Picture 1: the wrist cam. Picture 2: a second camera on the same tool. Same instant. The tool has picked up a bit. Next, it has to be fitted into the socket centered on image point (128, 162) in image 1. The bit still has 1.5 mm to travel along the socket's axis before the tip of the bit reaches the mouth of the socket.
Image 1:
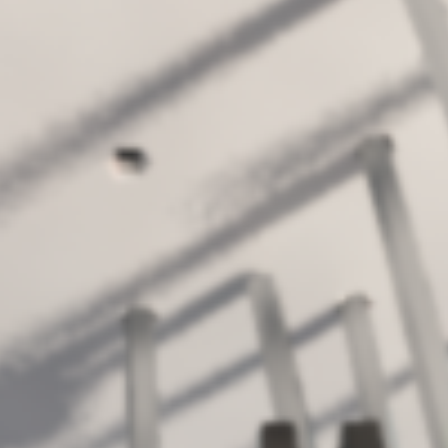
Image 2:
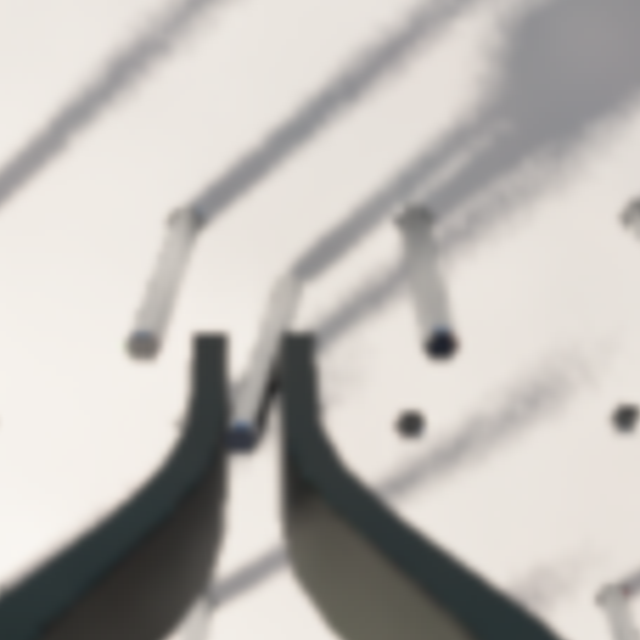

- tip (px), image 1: (261, 281)
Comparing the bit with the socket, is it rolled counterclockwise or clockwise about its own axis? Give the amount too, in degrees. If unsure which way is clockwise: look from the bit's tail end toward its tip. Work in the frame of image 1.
Can't tell exactly from this view: probably between 16.0° clockwise and 24.0° counterclockwise. I'd look again from closer, or from another side.
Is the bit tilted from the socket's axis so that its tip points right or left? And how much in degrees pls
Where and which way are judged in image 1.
left, 3.6°
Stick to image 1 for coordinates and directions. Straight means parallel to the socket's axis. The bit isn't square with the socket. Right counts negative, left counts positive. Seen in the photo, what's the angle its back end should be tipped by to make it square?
3.6°
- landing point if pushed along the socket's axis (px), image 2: (288, 282)
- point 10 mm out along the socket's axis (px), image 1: (130, 223)
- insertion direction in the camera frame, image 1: [-0.05, -0.66, 0.75]
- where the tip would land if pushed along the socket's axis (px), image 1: (260, 272)
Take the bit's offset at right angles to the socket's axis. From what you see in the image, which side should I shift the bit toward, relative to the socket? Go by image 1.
The left
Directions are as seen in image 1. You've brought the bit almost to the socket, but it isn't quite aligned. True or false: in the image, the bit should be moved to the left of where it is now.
True
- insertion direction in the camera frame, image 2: [0.05, -0.12, 0.99]
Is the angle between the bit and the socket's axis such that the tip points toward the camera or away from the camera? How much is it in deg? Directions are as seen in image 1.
toward, 1.4°
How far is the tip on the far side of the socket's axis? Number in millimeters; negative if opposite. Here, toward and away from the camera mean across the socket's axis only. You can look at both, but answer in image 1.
22
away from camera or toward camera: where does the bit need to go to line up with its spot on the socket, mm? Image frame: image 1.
toward camera, 22 mm
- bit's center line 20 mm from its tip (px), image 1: (289, 408)
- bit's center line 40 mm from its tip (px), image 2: (252, 405)
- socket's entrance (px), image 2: (412, 425)
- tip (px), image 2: (288, 286)
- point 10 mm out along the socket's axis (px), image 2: (416, 457)
